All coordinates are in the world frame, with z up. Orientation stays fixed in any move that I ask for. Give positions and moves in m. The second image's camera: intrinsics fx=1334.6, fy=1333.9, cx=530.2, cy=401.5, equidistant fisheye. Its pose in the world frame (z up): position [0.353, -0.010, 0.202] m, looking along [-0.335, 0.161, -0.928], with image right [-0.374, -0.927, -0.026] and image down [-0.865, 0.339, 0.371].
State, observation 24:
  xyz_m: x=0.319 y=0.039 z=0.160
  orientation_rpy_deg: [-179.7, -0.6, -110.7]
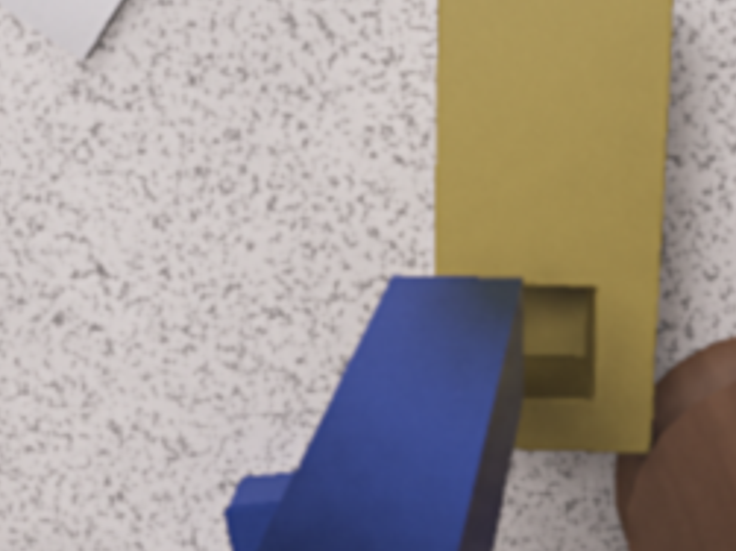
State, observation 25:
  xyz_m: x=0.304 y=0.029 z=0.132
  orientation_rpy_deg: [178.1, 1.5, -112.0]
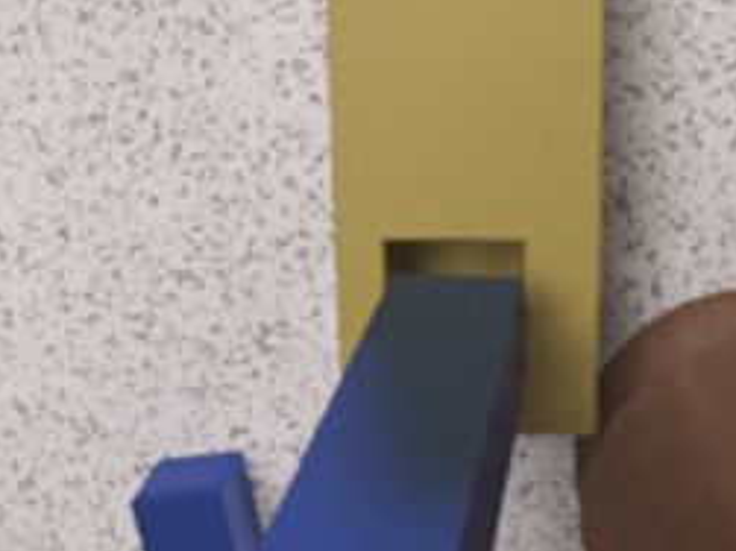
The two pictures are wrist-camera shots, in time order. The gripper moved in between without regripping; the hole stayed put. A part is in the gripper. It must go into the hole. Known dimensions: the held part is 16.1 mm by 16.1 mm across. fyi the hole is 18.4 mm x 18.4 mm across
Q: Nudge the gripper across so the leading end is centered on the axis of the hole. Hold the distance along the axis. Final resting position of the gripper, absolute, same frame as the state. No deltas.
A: x=0.305 y=0.030 z=0.132
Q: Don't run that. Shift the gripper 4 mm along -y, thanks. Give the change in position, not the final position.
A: x=0.000 y=-0.004 z=0.000
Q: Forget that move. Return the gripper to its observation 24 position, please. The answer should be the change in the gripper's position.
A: x=0.015 y=0.010 z=0.028
